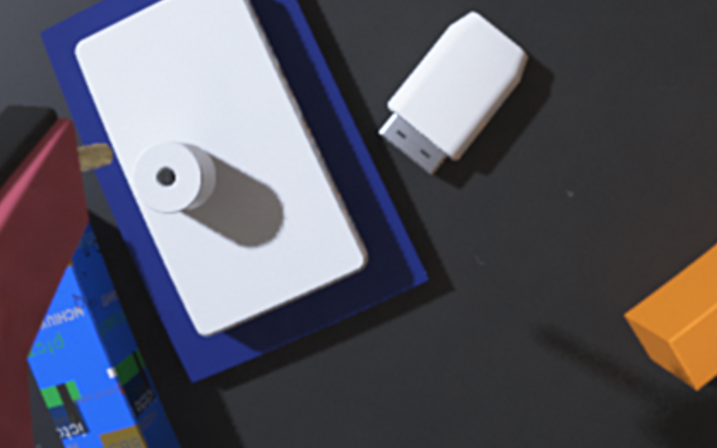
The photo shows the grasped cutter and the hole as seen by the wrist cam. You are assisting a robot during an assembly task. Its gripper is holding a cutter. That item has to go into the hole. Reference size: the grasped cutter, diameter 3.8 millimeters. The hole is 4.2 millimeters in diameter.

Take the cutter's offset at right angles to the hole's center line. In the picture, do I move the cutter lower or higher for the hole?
Move it lower in the picture.
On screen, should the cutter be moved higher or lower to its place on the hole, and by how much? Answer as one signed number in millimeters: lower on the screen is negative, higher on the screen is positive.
-4.7 mm
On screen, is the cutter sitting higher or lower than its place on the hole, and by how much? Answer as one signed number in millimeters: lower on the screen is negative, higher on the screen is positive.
+4.7 mm
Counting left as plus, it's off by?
-0.9 mm
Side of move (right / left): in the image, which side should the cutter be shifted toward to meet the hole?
Left
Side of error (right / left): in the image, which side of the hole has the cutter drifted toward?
Right
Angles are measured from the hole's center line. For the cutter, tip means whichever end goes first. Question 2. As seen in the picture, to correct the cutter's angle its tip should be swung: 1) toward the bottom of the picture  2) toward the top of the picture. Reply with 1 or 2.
1
